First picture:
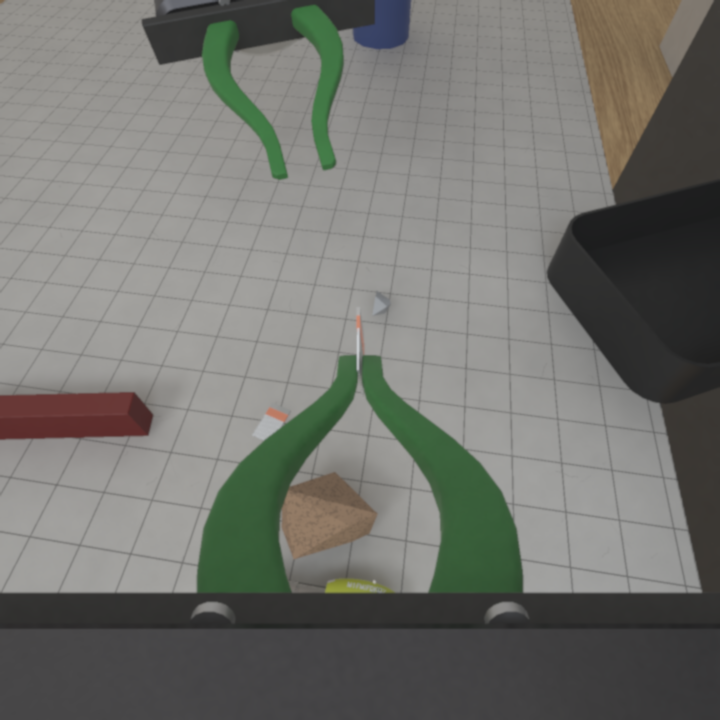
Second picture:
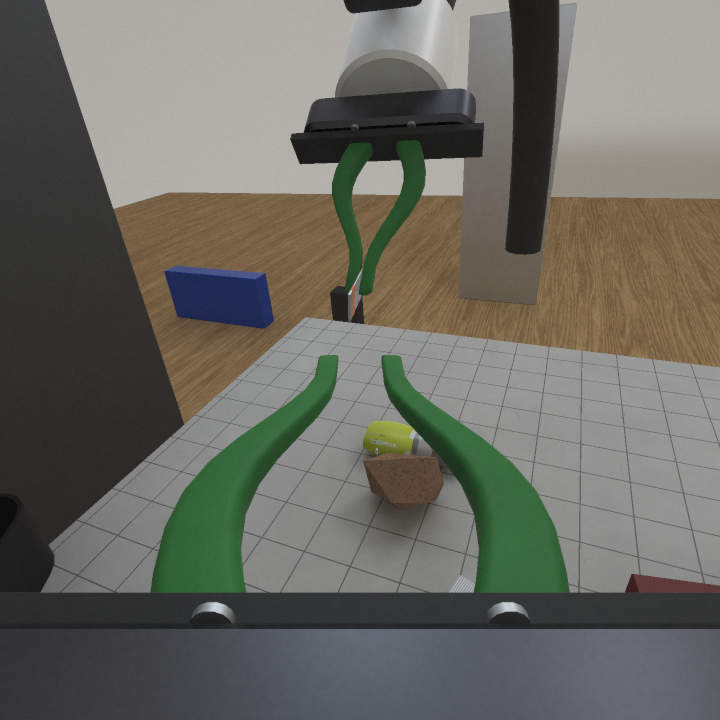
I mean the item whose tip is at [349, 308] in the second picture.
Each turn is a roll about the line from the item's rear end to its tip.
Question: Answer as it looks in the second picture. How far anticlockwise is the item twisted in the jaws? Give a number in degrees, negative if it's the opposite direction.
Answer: -6
